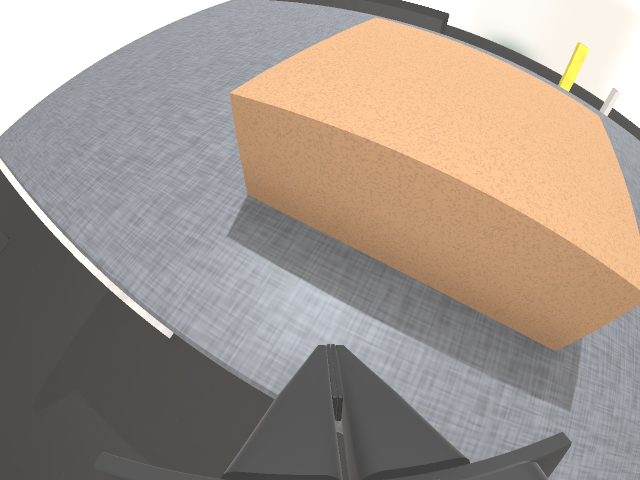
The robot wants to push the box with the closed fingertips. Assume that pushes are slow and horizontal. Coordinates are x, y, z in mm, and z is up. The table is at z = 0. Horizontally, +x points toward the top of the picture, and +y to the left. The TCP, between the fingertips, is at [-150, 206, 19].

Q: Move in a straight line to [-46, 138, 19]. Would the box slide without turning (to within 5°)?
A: Yes.
